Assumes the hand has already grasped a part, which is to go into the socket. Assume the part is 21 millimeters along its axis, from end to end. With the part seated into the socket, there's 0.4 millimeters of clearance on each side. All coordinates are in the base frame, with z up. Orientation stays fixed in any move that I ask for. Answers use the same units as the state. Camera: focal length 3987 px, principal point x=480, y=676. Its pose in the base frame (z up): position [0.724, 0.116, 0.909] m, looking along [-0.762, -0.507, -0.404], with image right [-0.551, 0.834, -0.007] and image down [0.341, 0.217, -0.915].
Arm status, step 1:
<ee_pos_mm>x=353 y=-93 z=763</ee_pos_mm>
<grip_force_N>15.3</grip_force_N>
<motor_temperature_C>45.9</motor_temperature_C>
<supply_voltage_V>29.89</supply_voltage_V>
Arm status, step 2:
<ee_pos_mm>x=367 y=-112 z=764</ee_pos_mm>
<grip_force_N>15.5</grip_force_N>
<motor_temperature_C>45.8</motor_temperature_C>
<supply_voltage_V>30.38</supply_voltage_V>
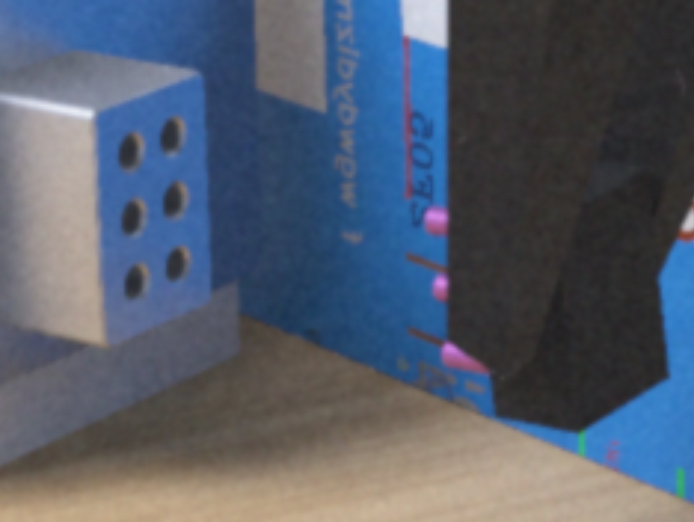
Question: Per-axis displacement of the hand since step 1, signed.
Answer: x=14 y=-19 z=1
